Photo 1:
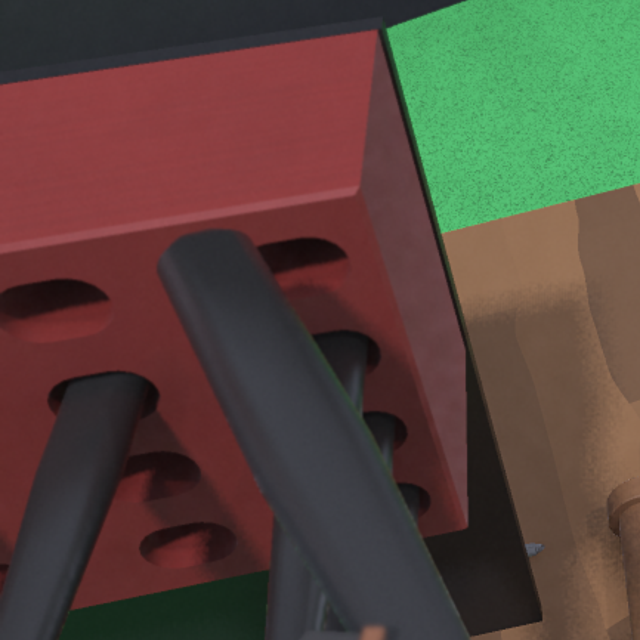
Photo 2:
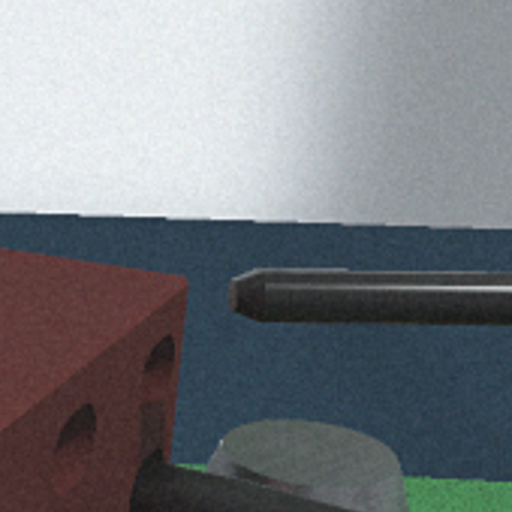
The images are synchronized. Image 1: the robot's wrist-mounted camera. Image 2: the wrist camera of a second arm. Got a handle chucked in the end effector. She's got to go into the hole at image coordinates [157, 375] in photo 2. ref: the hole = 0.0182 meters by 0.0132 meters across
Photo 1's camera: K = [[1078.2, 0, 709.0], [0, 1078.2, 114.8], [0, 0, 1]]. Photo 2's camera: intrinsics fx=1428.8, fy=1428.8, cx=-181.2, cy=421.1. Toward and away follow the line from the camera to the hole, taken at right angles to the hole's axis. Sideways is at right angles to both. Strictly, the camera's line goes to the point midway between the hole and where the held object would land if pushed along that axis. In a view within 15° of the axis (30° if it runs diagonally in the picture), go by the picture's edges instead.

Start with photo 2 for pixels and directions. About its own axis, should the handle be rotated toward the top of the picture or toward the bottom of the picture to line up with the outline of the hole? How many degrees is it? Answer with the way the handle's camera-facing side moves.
Down, 12°
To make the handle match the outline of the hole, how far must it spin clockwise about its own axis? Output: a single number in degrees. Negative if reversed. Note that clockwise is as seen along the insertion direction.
-12
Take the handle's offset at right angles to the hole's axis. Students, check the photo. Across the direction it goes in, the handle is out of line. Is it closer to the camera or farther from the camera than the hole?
Closer
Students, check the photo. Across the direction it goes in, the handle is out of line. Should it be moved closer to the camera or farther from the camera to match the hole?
Farther
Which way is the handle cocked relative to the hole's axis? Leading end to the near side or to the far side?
Near side
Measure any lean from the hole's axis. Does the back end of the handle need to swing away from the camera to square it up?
No
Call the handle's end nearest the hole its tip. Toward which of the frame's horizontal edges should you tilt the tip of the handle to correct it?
Toward the top edge
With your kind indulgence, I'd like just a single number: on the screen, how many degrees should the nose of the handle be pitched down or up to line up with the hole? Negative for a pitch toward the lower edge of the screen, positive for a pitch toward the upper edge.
+9°
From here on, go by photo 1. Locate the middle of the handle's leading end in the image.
(198, 245)
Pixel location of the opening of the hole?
(295, 269)
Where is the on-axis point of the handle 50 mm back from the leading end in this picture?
(315, 459)
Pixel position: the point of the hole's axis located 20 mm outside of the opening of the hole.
(279, 356)
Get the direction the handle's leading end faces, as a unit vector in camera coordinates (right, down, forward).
[-0.60, -0.42, 0.68]
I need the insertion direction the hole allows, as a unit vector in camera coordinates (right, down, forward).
[-0.19, -0.56, 0.81]
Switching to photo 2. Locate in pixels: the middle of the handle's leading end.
(232, 295)
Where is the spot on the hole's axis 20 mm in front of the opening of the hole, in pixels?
(270, 396)
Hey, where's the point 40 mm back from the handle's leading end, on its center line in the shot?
(485, 298)
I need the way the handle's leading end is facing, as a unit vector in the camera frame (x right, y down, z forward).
[-0.99, -0.02, 0.10]
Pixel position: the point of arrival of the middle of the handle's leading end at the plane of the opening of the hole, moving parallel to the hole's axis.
(153, 283)
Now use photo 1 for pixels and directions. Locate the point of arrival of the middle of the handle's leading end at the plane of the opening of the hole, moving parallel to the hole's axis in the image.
(214, 190)
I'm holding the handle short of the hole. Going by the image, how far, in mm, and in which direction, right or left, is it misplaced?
14.6 mm, left
